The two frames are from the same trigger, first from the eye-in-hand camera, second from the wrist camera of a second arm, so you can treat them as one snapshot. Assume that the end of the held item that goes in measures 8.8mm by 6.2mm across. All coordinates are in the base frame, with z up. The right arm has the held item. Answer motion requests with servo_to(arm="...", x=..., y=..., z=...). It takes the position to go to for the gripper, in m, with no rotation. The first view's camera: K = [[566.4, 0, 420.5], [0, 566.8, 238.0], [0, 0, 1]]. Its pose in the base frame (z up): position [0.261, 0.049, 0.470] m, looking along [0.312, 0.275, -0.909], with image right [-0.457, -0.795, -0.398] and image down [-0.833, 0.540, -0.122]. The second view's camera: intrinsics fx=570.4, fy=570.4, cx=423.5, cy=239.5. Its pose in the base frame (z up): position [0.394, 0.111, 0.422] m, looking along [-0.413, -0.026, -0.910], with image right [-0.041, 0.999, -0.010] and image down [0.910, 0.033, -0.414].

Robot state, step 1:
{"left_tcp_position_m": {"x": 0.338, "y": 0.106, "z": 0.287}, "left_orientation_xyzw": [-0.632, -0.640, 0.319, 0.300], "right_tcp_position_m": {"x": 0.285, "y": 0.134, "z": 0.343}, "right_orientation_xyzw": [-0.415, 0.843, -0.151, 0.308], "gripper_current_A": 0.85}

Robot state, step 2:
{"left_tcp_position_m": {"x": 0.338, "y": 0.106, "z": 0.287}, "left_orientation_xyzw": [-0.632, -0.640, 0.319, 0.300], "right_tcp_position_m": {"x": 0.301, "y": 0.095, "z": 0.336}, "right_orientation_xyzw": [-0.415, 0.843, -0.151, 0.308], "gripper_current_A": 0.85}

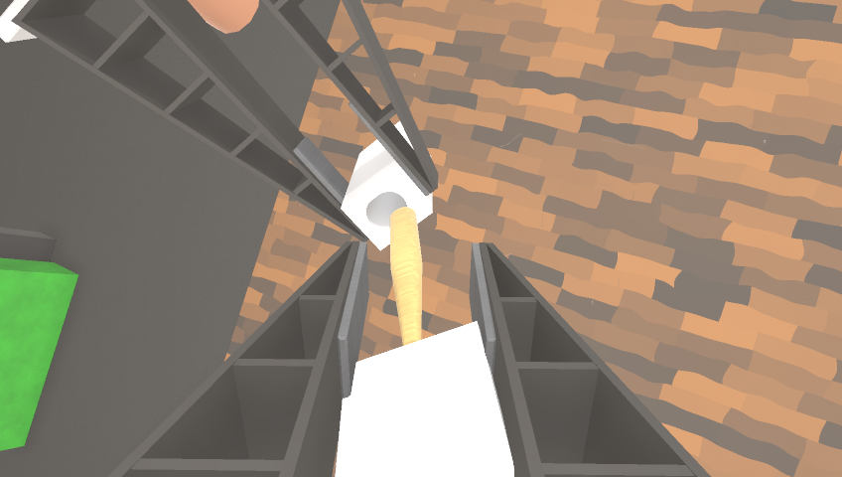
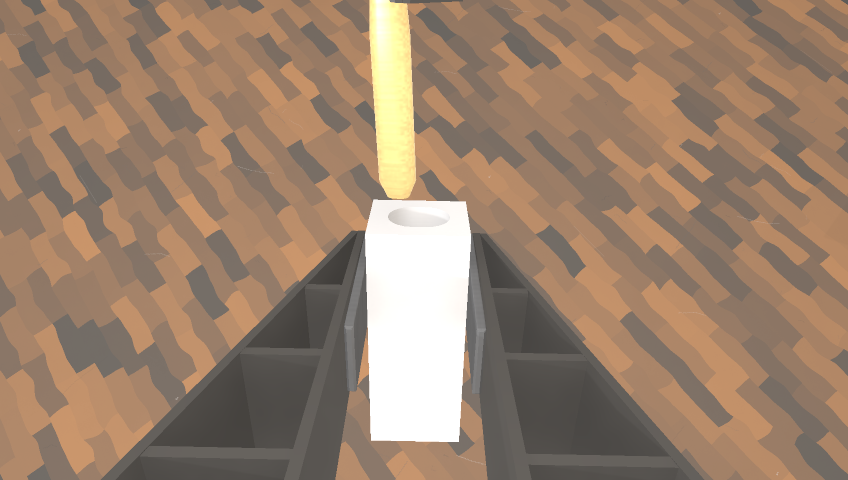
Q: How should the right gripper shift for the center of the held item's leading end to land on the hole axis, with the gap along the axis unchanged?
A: servo_to(arm="right", x=0.303, y=0.100, z=0.338)
